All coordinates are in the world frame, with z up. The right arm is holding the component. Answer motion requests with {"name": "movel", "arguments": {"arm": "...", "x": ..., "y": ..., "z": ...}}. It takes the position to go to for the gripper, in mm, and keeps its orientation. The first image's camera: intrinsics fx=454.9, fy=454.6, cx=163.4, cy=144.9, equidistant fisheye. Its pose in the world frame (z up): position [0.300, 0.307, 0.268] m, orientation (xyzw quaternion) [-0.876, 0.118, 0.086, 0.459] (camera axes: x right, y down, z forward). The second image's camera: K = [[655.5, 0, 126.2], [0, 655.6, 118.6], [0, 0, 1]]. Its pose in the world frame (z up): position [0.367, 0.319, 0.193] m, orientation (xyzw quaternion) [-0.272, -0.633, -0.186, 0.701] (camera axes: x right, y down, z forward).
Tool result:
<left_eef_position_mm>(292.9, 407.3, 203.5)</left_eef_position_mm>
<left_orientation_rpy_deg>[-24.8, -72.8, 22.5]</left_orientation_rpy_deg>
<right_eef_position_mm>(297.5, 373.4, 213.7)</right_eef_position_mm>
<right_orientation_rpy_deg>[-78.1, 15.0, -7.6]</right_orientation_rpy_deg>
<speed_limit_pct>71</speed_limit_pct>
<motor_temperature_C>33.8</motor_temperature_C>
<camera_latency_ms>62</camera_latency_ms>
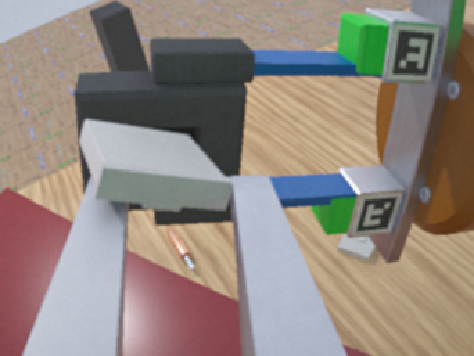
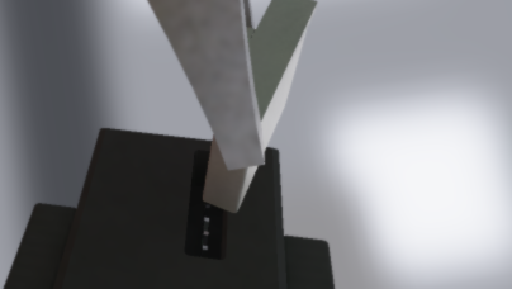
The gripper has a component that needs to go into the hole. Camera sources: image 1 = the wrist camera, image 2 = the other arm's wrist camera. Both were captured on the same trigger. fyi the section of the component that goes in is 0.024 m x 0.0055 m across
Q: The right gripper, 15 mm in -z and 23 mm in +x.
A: {"name": "movel", "arguments": {"arm": "right", "x": 320.5, "y": 373.4, "z": 198.7}}
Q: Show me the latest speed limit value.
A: 71%
